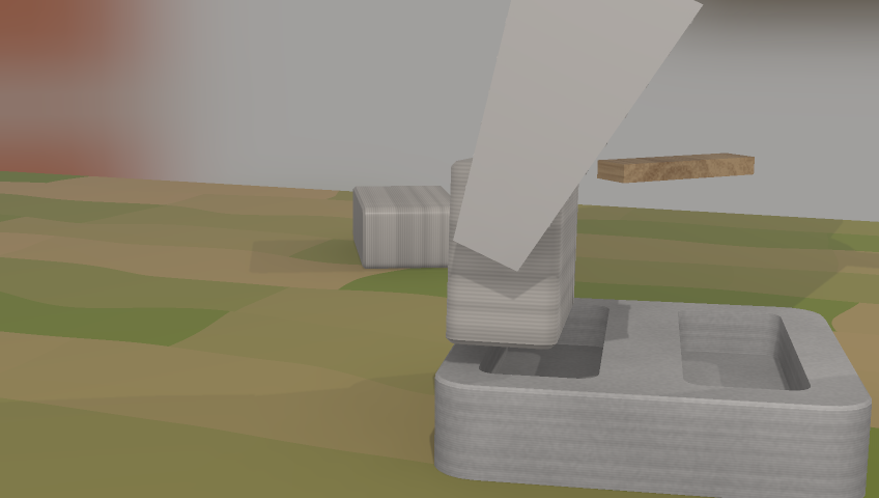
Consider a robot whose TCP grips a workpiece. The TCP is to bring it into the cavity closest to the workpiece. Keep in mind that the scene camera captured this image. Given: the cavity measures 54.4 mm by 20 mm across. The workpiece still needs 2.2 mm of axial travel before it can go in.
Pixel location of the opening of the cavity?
[550, 335]
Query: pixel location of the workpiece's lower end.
[515, 322]
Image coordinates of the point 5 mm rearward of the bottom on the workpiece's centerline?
[516, 295]
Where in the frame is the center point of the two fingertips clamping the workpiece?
[508, 224]
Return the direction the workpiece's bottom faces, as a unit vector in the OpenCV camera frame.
[-0.03, 0.99, 0.10]
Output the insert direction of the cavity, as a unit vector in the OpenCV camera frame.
[-0.01, 0.98, 0.18]
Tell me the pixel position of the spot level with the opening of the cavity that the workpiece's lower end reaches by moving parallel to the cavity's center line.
[515, 333]
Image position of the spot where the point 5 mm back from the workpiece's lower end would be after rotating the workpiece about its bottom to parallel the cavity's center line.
[516, 295]
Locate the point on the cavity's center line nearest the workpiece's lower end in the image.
[550, 324]
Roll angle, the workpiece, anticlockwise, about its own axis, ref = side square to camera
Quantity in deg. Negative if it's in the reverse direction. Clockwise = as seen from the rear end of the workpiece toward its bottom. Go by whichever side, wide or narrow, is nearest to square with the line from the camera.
-5.7
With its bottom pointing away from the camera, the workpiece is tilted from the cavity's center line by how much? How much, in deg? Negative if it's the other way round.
-4.3
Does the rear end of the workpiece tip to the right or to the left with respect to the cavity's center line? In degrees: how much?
Right, 0.9 deg
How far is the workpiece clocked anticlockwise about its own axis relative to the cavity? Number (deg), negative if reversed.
0.1
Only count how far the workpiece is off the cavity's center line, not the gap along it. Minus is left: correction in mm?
6.4 mm
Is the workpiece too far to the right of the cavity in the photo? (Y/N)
N
